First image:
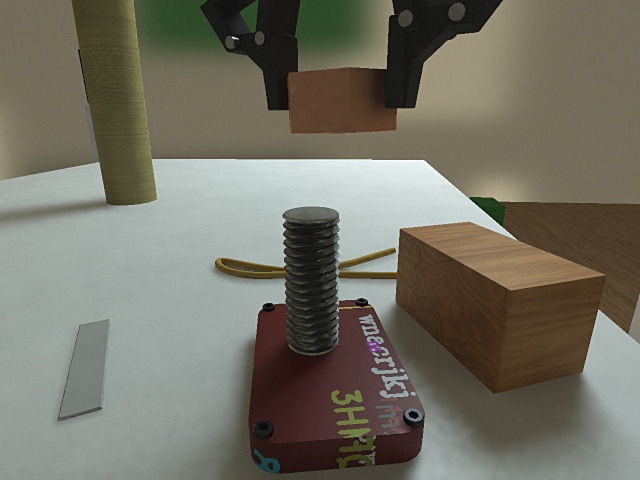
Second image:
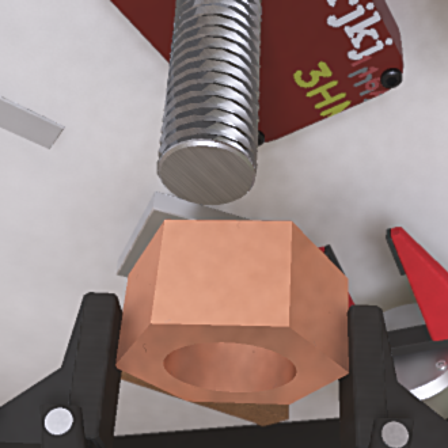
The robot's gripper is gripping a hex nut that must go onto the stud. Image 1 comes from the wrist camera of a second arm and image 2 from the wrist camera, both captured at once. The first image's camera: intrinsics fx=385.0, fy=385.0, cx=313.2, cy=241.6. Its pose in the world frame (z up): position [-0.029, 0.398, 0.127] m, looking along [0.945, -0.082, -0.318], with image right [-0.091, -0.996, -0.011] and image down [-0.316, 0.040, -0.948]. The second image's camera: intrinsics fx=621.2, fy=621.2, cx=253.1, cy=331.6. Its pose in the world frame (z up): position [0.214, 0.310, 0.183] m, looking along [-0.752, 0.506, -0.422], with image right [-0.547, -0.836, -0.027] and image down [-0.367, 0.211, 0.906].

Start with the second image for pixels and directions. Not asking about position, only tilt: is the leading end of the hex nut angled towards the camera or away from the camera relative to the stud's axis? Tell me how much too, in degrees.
0 degrees

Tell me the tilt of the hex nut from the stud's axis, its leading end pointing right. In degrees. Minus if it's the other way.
1

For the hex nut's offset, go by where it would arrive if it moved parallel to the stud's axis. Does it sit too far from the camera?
No.

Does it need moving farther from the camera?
Yes.

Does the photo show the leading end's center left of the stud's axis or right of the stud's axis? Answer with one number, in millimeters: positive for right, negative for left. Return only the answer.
7.8
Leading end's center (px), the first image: x=339, y=131
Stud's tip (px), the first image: x=310, y=212
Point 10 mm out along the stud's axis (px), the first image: x=310, y=188
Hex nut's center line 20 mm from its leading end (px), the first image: x=339, y=76
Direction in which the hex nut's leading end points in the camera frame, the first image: [0.03, 0.95, 0.30]
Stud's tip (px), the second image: x=206, y=177
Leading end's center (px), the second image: x=236, y=275
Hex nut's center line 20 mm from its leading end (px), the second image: x=230, y=367
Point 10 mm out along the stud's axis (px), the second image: x=204, y=212
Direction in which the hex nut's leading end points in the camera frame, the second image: [0.05, -0.90, 0.42]
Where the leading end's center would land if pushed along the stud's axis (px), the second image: x=242, y=152
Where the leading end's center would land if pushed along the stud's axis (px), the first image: x=339, y=210
